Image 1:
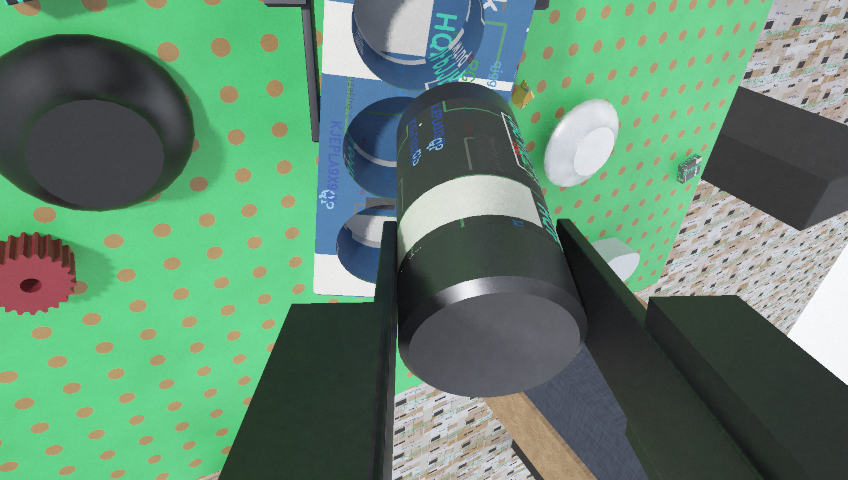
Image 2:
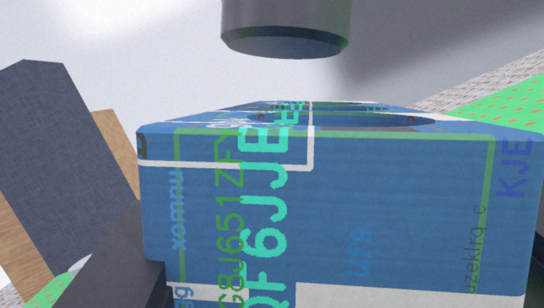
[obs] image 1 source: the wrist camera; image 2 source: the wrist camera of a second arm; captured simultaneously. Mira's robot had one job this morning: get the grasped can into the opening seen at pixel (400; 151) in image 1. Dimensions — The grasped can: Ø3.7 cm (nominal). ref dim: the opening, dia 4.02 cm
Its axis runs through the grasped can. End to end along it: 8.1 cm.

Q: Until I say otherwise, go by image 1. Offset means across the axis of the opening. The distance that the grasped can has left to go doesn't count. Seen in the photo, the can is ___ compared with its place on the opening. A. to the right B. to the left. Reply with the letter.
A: A
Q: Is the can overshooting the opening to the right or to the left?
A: right
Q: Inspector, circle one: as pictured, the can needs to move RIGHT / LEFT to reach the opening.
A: Left
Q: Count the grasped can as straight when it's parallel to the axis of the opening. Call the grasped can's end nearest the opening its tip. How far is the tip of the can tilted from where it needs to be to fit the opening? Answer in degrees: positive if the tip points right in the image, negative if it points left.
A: +3.6°
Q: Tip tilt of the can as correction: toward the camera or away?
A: As correction, the tip should be tilted 3.4° away from the camera.
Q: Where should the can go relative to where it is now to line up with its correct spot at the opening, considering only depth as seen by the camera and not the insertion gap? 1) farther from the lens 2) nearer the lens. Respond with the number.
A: 1
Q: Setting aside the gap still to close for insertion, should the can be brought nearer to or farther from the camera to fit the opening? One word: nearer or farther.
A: farther
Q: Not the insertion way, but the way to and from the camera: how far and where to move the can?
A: 10.7 mm farther from the camera
